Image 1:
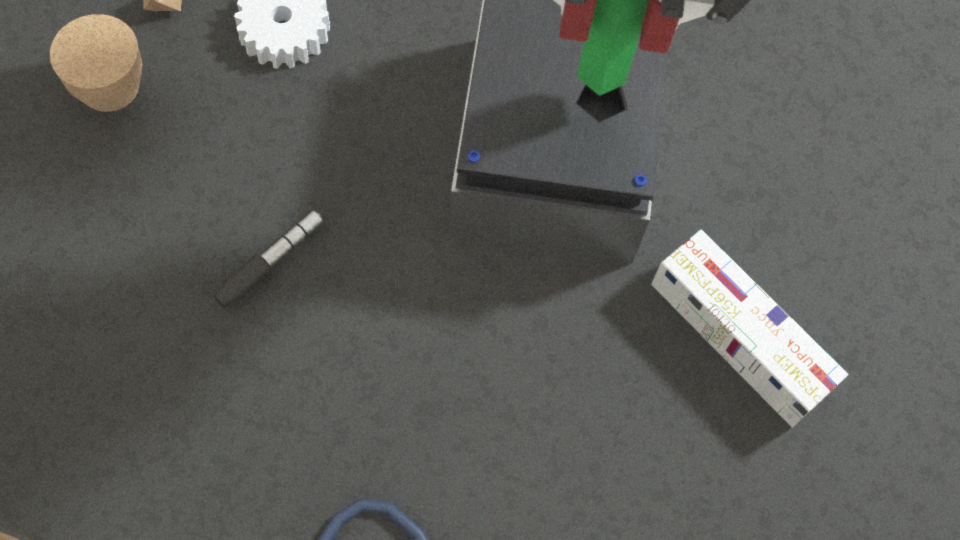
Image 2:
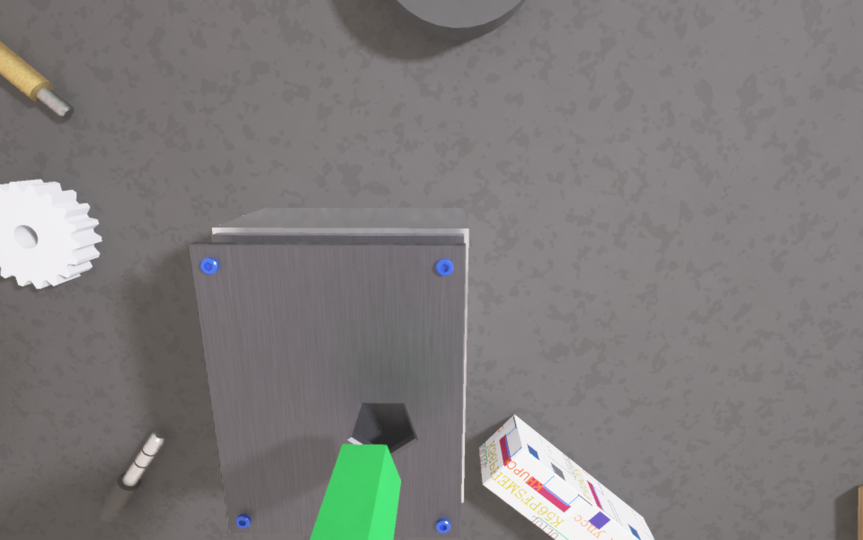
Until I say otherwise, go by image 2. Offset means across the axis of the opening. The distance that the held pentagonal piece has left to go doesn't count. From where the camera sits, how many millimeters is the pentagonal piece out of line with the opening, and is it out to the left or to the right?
2.0 mm, to the left

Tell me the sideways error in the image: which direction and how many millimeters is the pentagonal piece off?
Left, 2.0 mm

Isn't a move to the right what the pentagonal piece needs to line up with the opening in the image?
Yes
